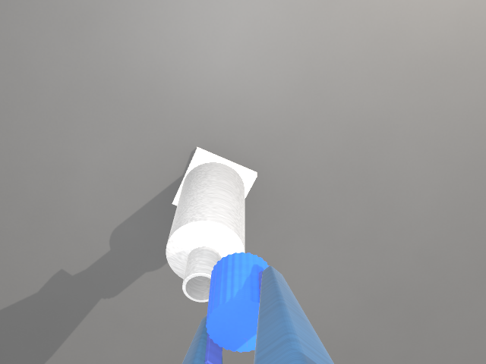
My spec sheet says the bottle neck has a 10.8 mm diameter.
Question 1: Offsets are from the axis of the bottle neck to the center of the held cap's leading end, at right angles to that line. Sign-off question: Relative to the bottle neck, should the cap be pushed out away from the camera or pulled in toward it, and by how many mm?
Out away from the camera, 8 mm

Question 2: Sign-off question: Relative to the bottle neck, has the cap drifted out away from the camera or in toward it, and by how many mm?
In toward the camera, 8 mm

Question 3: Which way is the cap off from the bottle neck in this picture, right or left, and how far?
Right, 11 mm

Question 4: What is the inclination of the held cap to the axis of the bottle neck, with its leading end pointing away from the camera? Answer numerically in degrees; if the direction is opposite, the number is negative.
0

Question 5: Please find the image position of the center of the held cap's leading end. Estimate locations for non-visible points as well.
[241, 277]

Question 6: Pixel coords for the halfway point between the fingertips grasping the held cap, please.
[240, 295]

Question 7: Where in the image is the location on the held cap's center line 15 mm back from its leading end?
[241, 317]

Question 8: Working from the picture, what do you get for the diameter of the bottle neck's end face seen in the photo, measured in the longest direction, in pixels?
38 px

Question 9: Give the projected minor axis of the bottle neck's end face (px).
29 px

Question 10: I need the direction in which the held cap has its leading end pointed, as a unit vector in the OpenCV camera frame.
[0.00, -0.45, 0.89]

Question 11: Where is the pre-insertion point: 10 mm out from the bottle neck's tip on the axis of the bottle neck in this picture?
[197, 313]

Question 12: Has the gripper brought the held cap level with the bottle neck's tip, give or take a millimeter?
no

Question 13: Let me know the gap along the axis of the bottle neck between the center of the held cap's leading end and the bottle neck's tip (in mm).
4 mm

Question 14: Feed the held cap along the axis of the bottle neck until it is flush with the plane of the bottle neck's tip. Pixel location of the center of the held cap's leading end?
[241, 267]
